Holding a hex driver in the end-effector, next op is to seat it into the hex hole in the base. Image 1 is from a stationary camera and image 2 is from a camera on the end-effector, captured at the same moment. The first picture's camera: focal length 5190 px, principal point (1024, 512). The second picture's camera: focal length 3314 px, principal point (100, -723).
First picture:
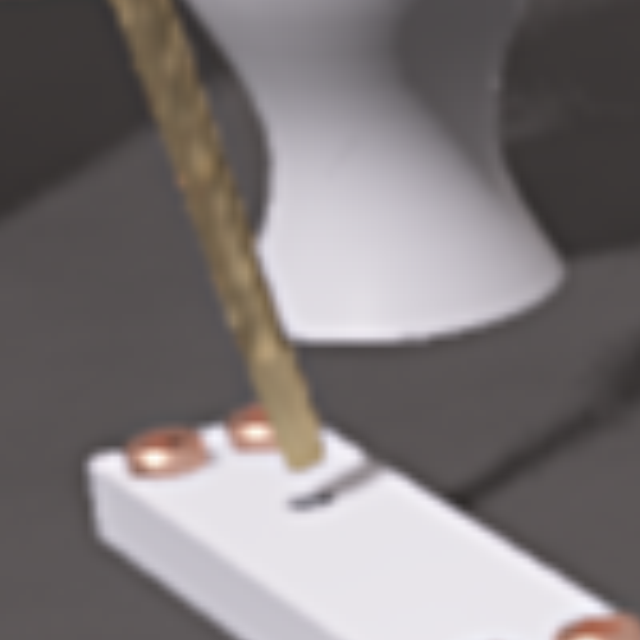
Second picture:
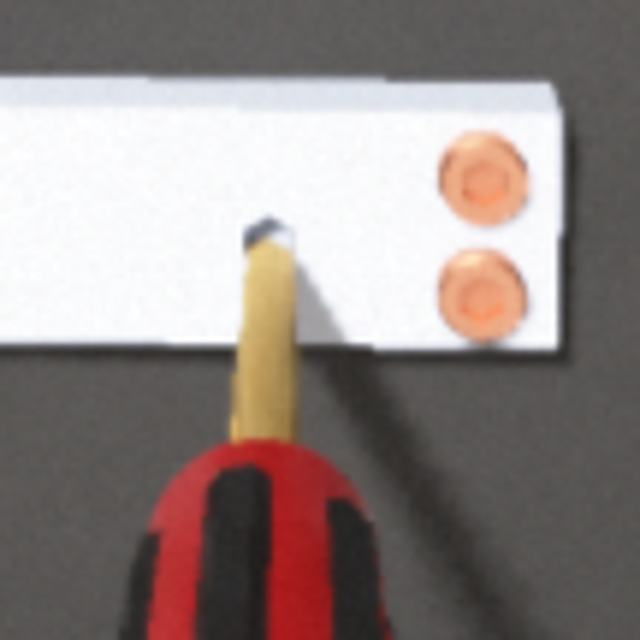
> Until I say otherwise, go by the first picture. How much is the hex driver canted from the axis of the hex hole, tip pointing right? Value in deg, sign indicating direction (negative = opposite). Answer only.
11

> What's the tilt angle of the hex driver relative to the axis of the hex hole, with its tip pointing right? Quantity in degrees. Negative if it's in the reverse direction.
11
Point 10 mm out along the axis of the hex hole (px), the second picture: (271, 303)
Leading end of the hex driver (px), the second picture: (269, 264)
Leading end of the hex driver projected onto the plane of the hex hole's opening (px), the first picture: (312, 501)

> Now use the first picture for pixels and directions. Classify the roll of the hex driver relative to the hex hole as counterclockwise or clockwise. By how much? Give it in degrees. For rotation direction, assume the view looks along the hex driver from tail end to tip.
Unclear from this view: somewhere between 1 deg clockwise and 27 deg counterclockwise. A closer look or another angle would help.
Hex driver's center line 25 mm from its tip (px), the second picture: (267, 340)
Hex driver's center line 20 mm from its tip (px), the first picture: (225, 231)
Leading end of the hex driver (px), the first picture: (307, 462)
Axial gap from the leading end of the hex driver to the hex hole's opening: 3.2 mm
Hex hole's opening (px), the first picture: (310, 501)

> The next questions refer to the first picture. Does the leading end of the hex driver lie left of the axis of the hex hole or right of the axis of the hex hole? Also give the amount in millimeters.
0.2 mm right
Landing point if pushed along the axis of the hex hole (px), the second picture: (268, 245)
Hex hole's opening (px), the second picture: (268, 243)

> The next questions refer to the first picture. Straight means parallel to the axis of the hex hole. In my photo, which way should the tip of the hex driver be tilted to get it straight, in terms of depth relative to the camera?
Toward the camera

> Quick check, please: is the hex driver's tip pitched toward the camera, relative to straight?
No
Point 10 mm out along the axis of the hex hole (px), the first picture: (294, 378)
